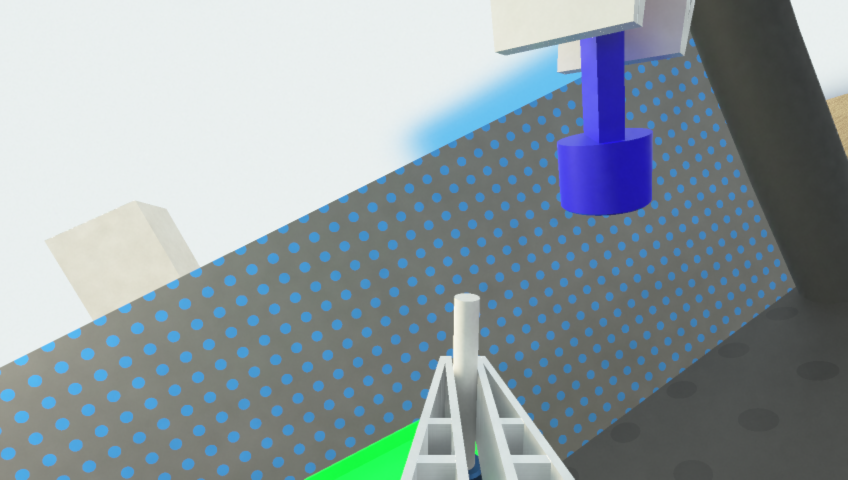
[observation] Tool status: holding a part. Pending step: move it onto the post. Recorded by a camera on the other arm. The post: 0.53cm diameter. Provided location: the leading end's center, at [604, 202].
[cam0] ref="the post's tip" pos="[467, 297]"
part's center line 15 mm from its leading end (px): [601, 102]
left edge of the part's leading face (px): [561, 206]
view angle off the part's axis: 73°
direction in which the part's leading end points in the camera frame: [0.17, 0.93, 0.34]
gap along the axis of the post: 22 mm
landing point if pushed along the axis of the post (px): [593, 334]
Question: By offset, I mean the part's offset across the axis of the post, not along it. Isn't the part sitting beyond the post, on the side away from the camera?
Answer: No
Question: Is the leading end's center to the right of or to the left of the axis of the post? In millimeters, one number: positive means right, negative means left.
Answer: 23
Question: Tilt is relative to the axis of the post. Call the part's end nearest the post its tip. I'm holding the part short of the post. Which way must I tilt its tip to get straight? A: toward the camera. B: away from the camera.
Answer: A
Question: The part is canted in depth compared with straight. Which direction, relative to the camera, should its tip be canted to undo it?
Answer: Toward the camera
